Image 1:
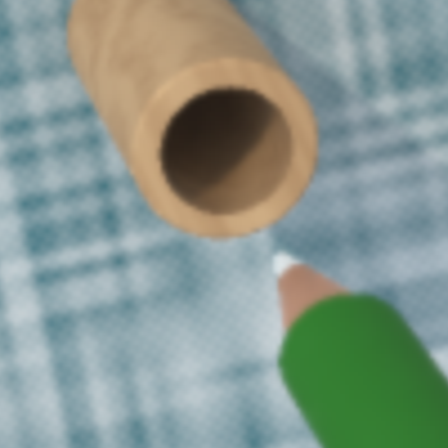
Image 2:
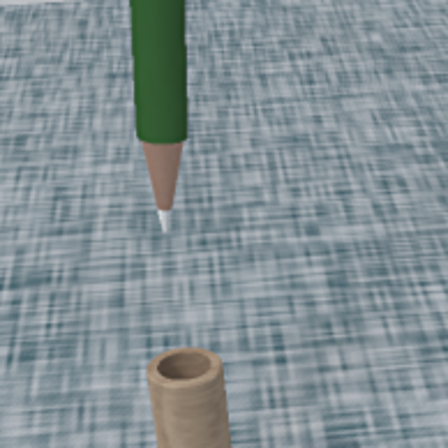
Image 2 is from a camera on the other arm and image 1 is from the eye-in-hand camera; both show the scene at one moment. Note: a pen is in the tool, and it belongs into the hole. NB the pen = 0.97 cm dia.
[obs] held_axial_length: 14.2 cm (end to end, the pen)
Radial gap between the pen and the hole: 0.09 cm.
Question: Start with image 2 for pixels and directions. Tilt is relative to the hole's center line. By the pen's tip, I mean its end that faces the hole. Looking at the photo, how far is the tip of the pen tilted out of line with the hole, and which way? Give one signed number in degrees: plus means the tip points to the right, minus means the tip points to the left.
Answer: -5°
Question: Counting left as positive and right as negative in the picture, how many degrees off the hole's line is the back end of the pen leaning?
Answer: -5°
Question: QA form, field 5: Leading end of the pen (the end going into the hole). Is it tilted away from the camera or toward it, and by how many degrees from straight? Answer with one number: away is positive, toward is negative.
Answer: -2°
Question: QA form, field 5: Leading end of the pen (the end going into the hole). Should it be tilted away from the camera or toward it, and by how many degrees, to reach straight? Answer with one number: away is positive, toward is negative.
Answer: 2°
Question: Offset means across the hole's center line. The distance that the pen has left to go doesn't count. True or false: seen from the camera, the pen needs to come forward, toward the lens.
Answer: False
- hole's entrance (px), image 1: [226, 150]
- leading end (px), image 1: [281, 258]
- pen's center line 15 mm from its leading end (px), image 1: [332, 335]
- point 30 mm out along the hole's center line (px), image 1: [295, 254]
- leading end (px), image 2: [165, 231]
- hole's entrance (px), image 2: [184, 365]
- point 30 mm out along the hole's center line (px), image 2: [167, 233]
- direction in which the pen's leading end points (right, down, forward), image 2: [-0.06, 0.81, 0.58]
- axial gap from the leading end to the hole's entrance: 31 mm
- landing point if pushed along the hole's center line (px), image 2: [183, 368]
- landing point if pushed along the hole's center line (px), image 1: [211, 150]
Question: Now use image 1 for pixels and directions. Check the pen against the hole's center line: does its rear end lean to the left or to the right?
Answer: right
